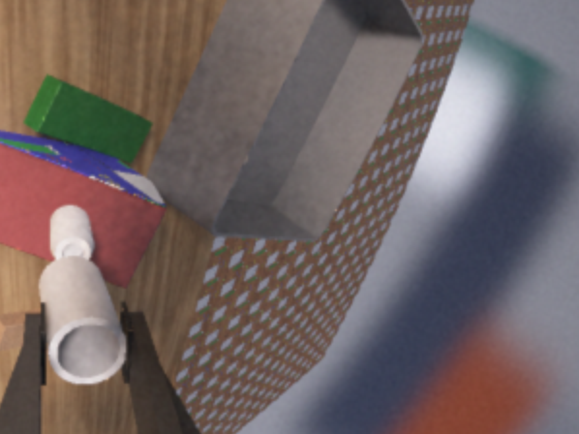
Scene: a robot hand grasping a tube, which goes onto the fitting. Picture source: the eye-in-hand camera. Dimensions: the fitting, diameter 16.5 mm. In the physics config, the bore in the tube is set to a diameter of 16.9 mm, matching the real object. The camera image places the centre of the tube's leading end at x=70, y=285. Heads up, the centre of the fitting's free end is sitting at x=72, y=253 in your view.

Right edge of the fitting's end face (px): x=90, y=251
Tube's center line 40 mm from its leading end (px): x=88, y=350
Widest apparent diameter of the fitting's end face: 35 px
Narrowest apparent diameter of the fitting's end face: 32 px
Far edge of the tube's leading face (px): x=73, y=312
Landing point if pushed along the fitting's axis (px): x=68, y=253
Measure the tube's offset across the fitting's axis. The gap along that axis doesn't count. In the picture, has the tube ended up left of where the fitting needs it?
Yes
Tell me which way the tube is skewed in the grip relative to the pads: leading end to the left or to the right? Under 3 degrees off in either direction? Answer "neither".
Left
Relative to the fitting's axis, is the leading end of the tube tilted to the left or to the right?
Left
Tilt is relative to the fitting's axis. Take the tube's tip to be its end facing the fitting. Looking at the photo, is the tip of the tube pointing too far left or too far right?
It's pointing too far left.
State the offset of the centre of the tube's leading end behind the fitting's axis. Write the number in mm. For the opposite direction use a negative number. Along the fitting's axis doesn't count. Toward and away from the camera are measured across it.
0
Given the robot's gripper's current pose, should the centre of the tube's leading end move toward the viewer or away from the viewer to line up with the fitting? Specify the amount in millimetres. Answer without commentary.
0 mm
